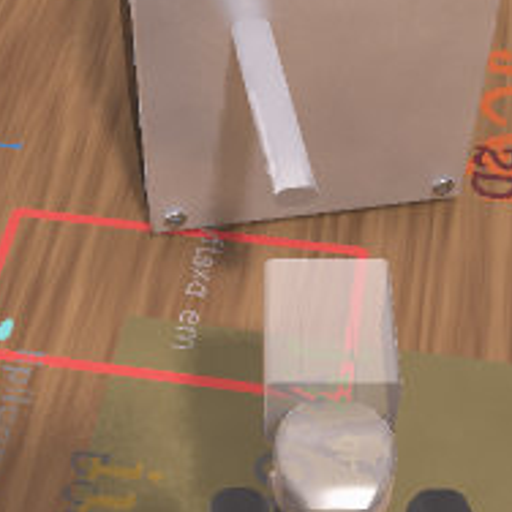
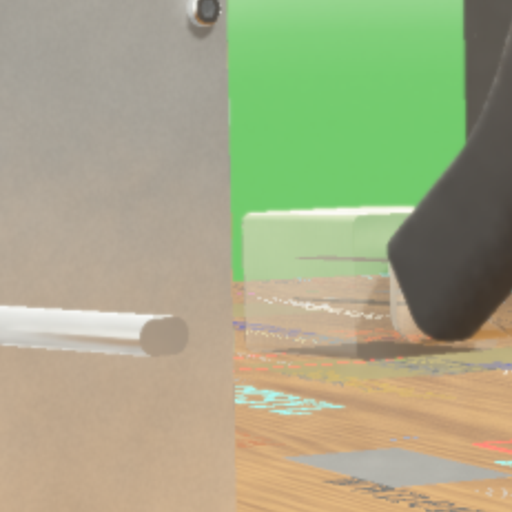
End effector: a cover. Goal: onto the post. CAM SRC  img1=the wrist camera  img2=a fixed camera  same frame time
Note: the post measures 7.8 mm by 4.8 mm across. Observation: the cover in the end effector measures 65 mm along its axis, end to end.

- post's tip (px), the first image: (296, 196)
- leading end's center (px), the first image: (323, 292)
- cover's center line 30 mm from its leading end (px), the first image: (332, 453)
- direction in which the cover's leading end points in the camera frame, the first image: [0.02, -0.79, 0.62]
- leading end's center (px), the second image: (312, 278)
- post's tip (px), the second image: (164, 336)
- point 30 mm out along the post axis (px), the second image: (326, 347)
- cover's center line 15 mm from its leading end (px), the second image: (383, 281)
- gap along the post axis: 29.5 mm
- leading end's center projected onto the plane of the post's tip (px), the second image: (153, 271)
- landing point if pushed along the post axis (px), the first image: (288, 163)
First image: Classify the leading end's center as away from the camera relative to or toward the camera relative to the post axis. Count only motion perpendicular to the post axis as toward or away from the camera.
toward
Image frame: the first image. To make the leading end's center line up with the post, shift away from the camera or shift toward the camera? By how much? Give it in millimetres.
away, 8.4 mm
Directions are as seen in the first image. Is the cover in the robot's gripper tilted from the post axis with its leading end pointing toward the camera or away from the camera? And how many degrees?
away, 3°
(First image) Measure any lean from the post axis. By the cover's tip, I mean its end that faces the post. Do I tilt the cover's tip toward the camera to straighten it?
Yes.
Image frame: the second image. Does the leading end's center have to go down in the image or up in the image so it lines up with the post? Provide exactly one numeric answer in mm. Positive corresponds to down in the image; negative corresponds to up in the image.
8.0
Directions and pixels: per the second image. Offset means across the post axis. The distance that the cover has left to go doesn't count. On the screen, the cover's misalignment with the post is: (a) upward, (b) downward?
(a) upward
